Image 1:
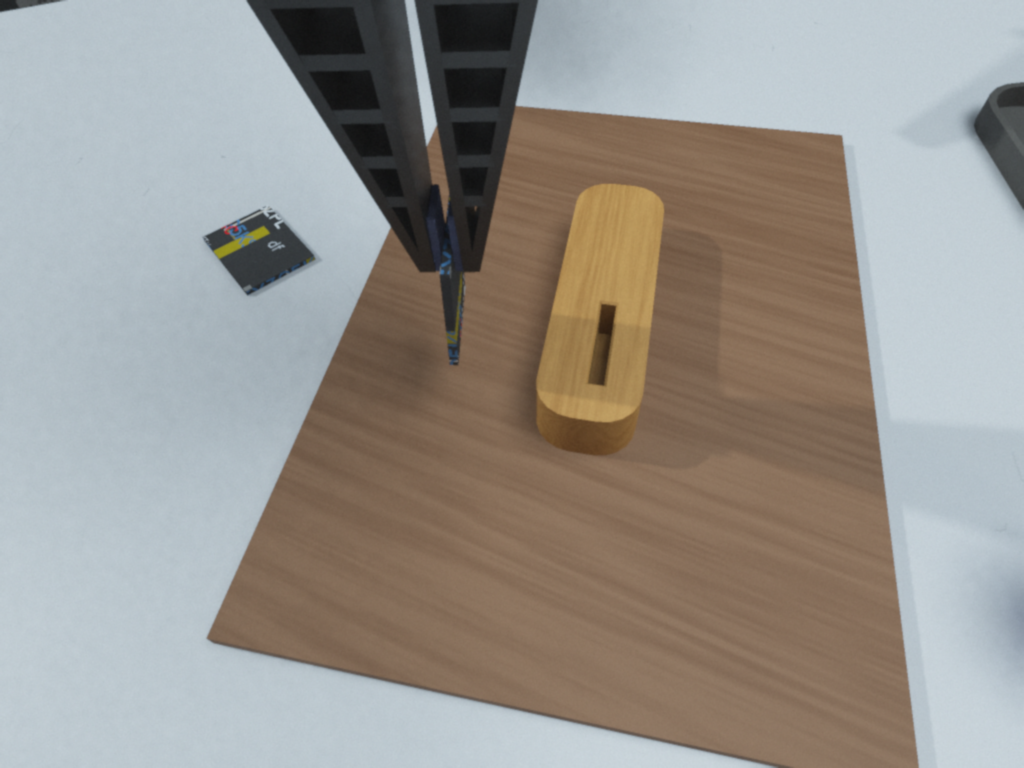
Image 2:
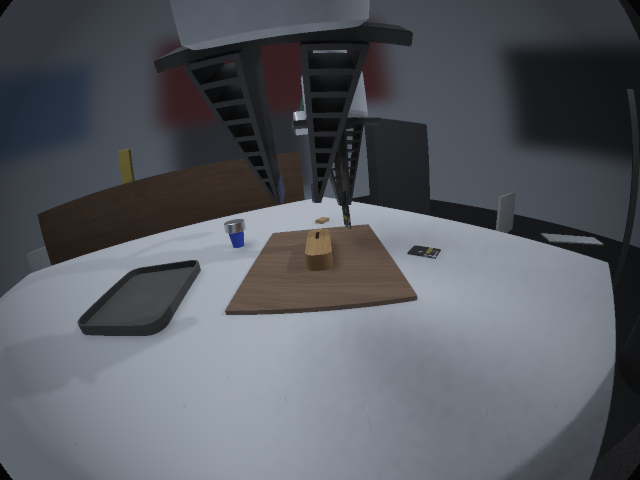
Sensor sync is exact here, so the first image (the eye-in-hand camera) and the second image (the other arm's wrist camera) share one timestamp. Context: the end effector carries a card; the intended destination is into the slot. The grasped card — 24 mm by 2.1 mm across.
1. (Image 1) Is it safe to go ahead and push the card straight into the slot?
No. Swing the card's top 3° left and 2° farther from the camera, pivoting on its lower end. Twist it 10° clockwise, as seen from its top. Move the card 35.8 mm right and 2.1 mm closer to the camera. Then slide it straight in.
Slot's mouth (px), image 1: (602, 341)
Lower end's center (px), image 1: (457, 325)
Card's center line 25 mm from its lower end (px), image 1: (451, 254)
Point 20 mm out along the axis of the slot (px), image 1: (609, 285)
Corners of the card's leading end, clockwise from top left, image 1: (457, 287), (465, 288), (458, 365), (449, 365)
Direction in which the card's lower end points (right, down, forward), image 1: [-0.01, 0.55, 0.84]
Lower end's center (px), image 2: (347, 226)
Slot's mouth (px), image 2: (317, 235)
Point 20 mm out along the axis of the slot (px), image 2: (315, 217)
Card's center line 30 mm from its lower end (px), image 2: (344, 201)
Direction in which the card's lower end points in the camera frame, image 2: [0.15, 0.95, 0.28]
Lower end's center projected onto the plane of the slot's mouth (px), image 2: (348, 230)
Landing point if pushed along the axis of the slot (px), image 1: (459, 337)

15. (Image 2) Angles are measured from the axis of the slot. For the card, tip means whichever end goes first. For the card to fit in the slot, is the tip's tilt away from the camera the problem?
No

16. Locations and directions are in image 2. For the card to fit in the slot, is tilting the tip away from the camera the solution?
Yes

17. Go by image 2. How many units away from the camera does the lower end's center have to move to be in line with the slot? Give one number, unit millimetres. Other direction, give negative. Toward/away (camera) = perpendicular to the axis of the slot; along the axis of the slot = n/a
-5.9

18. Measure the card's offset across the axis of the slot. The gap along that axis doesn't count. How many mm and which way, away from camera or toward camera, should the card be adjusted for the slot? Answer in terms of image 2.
5.9 mm toward the camera.
